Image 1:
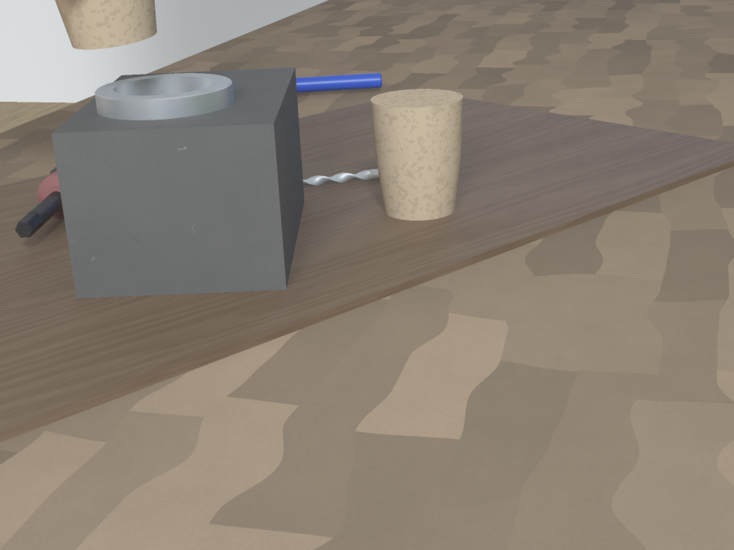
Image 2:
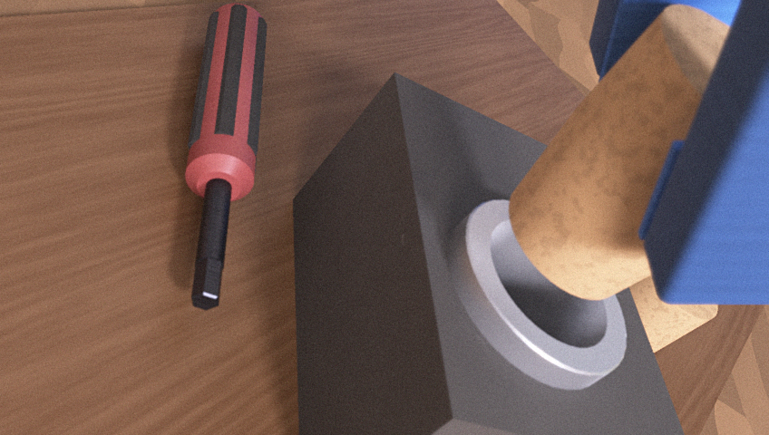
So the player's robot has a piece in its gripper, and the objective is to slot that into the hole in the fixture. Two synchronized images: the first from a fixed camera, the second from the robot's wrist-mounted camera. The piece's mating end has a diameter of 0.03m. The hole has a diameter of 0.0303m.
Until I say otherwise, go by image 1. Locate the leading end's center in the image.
(114, 38)
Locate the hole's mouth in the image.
(163, 85)
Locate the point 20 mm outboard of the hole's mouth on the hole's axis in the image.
(156, 18)
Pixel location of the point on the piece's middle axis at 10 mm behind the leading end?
(107, 4)
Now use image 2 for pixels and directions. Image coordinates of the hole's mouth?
(550, 280)
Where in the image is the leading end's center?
(566, 238)
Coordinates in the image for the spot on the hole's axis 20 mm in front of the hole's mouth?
(623, 221)
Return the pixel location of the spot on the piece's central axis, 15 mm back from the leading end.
(625, 188)
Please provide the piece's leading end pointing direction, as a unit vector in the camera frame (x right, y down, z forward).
[-0.49, 0.57, 0.66]
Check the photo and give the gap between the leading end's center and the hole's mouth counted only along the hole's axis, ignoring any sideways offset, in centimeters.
1.54 cm
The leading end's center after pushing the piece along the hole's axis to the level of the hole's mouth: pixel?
(510, 285)
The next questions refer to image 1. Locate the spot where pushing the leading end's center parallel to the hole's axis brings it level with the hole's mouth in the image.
(121, 90)
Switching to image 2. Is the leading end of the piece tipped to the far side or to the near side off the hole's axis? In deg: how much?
far side, 6°
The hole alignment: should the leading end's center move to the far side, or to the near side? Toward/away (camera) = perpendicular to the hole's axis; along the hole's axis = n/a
far side
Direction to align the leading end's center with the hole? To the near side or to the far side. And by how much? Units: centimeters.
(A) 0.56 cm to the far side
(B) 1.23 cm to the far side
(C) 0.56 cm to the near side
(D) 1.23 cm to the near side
B
